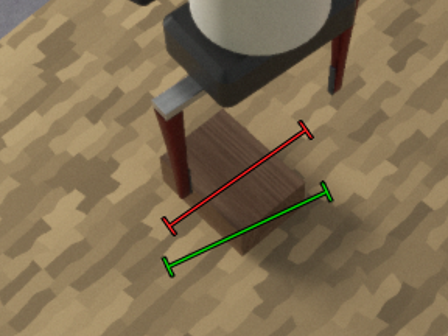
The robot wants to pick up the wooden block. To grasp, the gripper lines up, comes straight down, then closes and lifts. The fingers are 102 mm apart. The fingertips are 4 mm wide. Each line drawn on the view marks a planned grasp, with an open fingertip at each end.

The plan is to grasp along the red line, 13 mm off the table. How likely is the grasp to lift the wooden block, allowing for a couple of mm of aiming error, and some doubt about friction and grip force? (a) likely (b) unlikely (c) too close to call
a
